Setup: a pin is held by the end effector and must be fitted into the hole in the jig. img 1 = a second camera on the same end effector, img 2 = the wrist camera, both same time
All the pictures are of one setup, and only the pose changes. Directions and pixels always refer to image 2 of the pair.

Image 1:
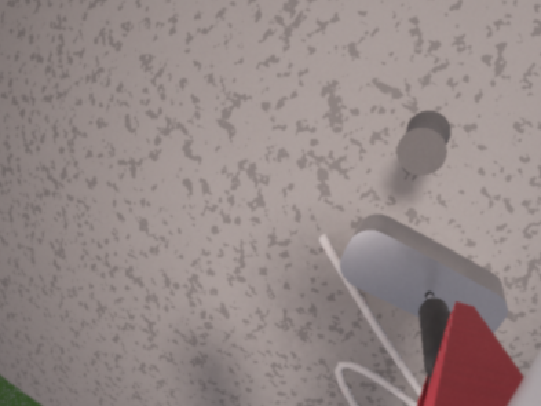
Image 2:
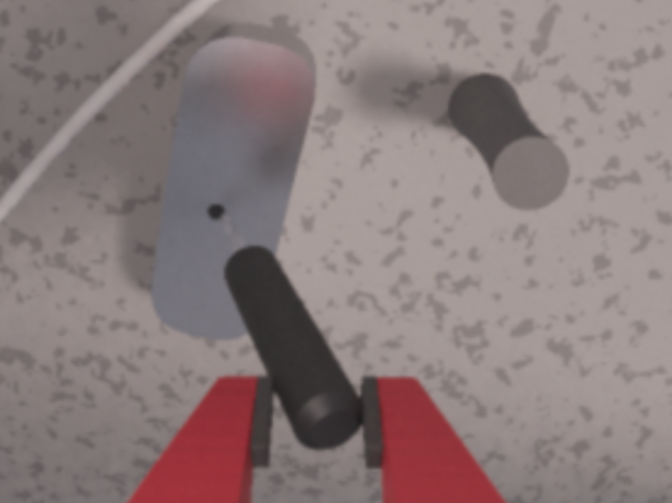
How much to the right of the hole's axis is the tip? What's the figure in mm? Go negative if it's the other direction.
2
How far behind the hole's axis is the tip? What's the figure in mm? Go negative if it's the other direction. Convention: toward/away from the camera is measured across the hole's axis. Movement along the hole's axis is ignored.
-1

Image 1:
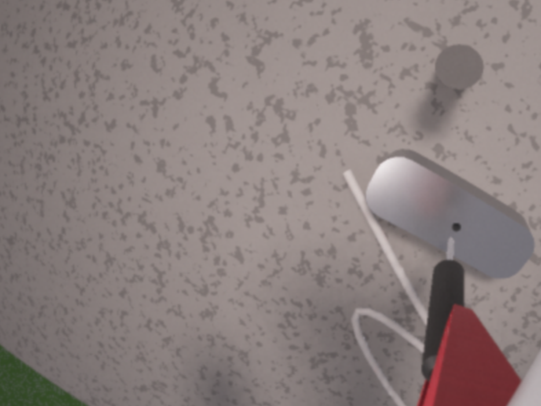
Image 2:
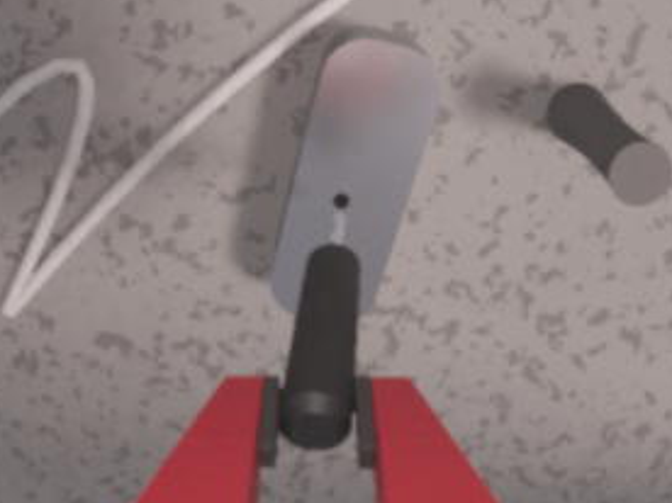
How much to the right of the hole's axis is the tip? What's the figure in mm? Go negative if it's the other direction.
0
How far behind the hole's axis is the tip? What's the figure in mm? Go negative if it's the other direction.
-2

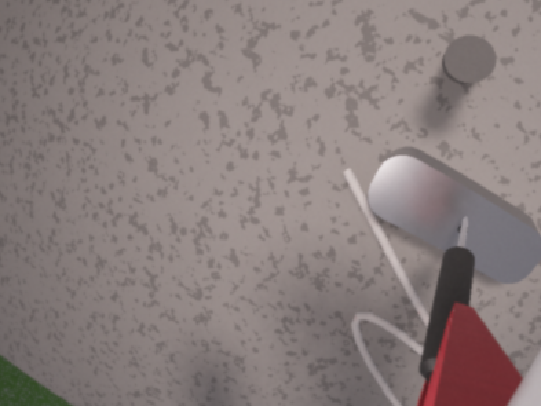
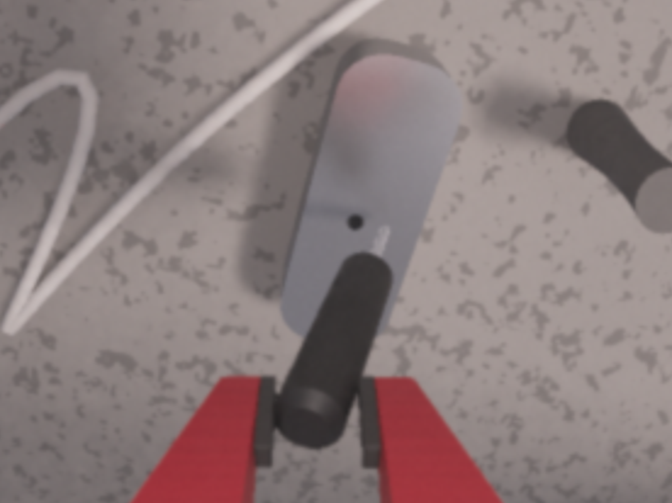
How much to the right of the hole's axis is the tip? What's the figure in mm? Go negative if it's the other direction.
7
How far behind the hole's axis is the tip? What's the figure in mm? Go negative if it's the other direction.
0
